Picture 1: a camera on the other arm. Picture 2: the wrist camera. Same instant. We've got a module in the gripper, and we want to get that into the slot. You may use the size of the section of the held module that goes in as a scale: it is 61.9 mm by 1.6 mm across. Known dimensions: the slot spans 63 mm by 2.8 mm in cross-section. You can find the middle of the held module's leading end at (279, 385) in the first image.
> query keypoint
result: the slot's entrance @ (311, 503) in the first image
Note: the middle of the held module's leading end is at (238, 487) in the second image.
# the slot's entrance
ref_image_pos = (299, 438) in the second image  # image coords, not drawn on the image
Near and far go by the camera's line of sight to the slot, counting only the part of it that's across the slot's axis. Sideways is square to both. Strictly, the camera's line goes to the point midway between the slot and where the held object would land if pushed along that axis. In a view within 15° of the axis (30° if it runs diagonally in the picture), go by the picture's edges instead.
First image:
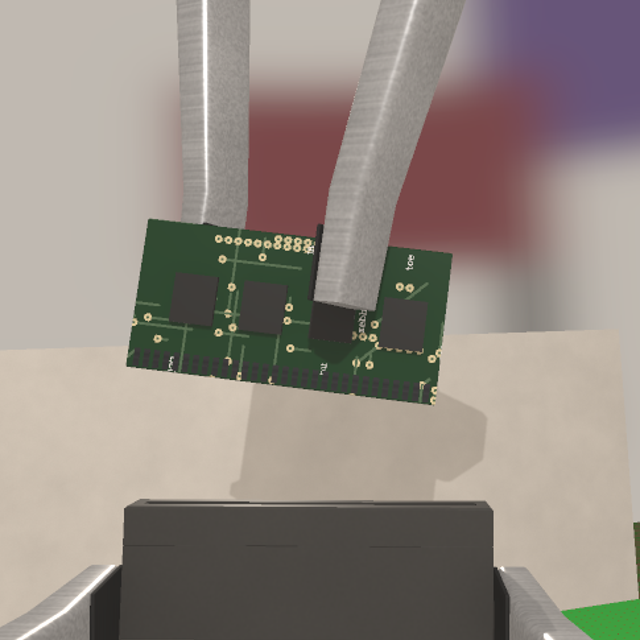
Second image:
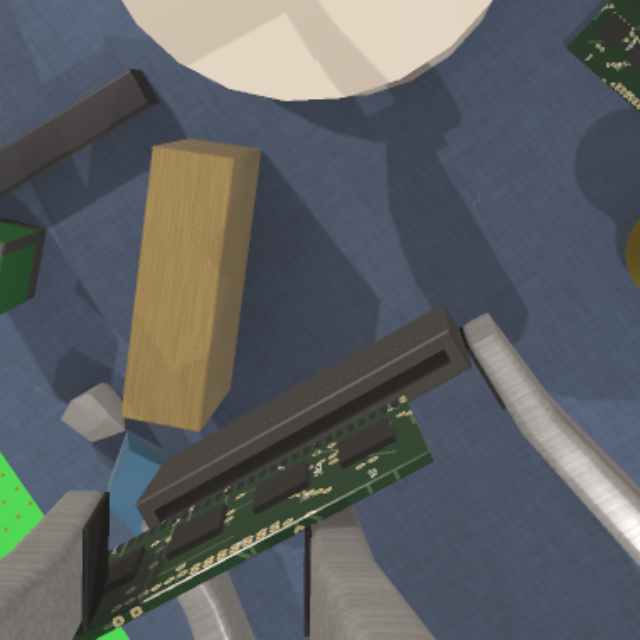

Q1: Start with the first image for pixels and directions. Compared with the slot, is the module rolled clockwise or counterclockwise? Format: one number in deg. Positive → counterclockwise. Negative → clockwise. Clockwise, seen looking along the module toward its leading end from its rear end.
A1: -3
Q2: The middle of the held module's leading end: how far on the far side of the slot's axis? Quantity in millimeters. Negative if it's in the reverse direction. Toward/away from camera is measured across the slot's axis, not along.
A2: 3.8
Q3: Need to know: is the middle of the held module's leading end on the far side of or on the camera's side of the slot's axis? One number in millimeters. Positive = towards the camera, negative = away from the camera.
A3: -3.8
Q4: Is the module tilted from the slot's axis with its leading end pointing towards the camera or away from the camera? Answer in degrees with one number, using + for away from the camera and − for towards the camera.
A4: 1
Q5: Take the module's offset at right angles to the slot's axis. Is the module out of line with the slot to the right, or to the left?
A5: left
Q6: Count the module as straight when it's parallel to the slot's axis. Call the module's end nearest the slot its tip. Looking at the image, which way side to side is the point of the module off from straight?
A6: Left
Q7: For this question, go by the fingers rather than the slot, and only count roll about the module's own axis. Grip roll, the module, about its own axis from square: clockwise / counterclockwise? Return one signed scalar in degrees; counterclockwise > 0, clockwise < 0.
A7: 29
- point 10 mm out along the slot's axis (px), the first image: (312, 450)
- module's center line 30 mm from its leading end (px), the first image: (299, 236)
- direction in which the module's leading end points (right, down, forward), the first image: [-0.12, 0.99, -0.09]
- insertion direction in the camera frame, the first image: [-0.01, 1.00, -0.10]
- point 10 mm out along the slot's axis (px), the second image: (293, 457)
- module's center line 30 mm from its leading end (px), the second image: (223, 565)
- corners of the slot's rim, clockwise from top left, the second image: (153, 510), (444, 349), (451, 362), (160, 523)
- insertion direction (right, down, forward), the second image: [0.11, -0.04, 0.99]
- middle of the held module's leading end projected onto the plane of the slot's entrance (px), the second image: (259, 441)
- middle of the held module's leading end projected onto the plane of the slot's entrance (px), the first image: (276, 500)
